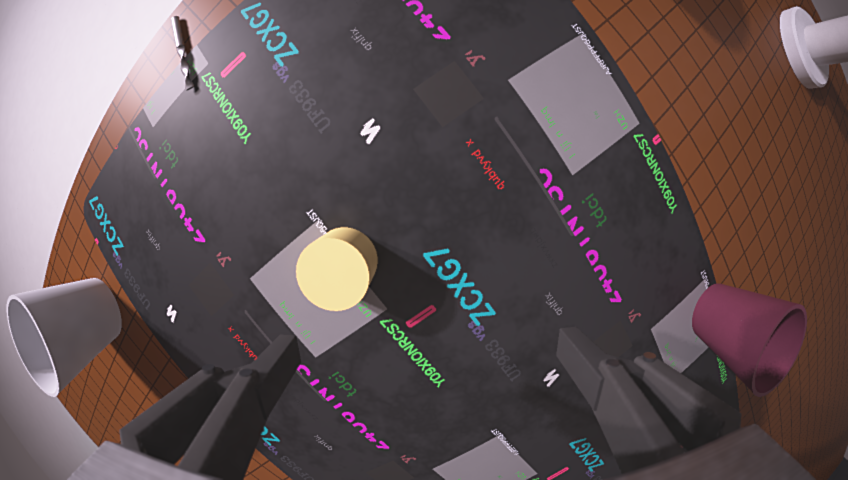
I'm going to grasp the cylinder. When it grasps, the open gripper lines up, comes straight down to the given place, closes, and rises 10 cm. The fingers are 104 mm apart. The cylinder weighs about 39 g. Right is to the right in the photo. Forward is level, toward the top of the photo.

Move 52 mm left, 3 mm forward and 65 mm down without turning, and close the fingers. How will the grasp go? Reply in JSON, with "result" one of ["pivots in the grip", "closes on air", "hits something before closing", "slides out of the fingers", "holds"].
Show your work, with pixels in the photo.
Open fingertips: [254, 286] and [427, 285]
Their height above the table: 22 mm
Way in: clear.
The fingers overlap it by 12 mm from their tips.
Width at the pads: 38 mm
Once gripped, the pads press on it about 15° from head-on.
Weight: about 39 g
Center of mass: [339, 266], 11 mm horizontally from the middle of where it's gripped
The pads can hold that.
Answer: {"result": "holds"}
